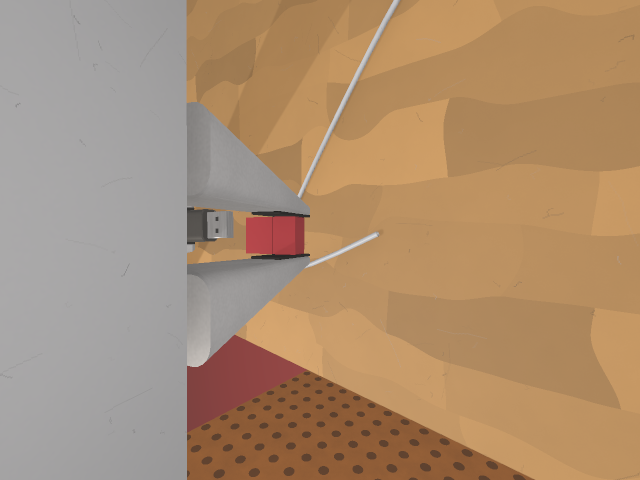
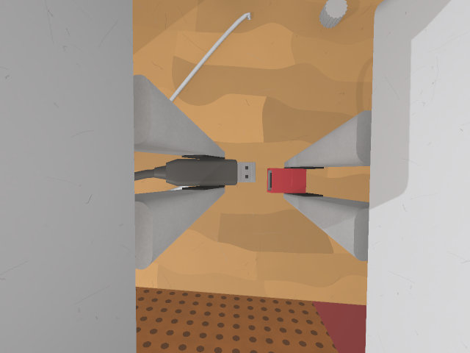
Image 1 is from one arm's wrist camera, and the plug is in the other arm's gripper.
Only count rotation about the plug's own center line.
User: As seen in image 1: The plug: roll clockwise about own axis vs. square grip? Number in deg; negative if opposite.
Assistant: 0.0
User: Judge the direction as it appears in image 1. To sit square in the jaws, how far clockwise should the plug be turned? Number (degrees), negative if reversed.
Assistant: 0.0
